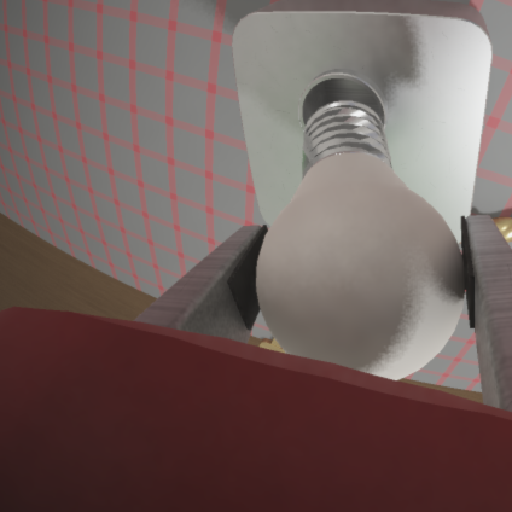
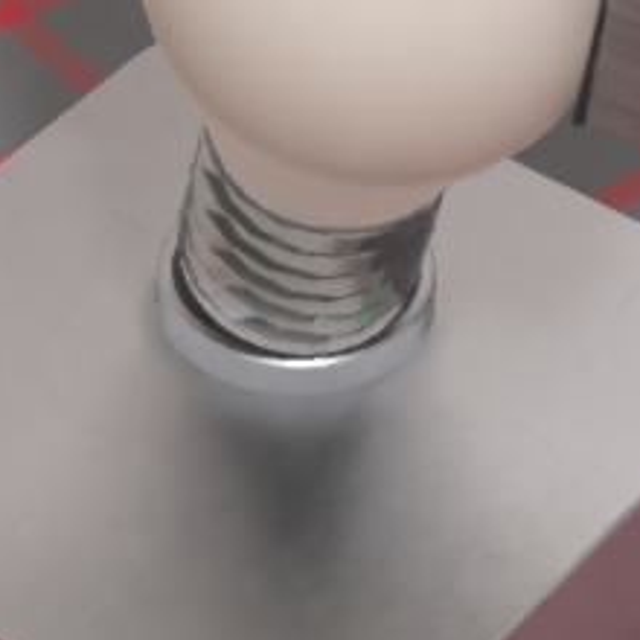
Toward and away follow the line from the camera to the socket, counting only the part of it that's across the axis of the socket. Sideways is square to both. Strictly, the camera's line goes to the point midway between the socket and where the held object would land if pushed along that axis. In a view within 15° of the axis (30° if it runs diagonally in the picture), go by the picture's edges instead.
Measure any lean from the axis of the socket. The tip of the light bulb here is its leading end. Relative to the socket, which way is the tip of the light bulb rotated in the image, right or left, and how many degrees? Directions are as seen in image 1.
Left, 19 degrees

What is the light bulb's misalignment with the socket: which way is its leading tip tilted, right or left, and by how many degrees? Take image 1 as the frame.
Left, 19 degrees

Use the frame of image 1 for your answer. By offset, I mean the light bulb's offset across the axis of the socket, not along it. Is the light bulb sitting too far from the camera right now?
Yes

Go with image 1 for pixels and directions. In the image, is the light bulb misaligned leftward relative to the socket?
No

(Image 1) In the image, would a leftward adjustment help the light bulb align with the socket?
Yes
